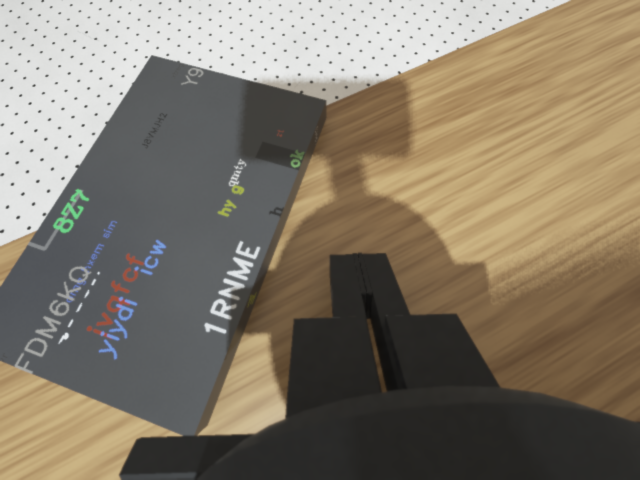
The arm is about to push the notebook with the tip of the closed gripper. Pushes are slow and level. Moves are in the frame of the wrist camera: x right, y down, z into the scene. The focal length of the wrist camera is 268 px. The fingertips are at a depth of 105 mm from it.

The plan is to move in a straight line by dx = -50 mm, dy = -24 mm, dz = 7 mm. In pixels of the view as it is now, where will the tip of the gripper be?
[235, 206]

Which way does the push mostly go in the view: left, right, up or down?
left

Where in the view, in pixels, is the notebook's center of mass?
[175, 212]

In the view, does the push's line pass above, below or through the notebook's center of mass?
Above it

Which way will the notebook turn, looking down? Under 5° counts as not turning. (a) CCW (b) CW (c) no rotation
a

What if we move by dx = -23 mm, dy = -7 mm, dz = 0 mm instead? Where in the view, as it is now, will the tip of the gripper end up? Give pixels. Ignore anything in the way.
[298, 245]

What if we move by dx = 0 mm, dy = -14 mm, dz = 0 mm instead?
[356, 227]

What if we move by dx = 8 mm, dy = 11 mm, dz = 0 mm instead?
[377, 291]

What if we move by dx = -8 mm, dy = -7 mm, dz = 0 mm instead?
[336, 245]
